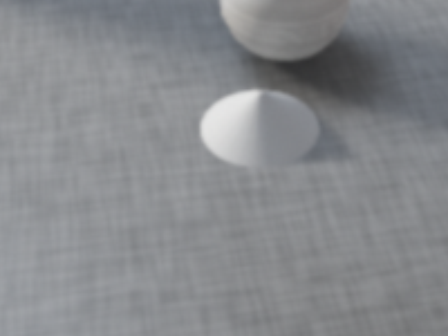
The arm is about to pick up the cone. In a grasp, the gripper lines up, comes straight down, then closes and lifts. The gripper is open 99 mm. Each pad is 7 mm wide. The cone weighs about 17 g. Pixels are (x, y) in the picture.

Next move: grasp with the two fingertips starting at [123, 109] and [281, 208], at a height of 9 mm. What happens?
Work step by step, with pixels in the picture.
Way in: clear.
Between the pads: nothing. They close 21 mm to the side of it.
Answer: The fingers miss it, and close on air.
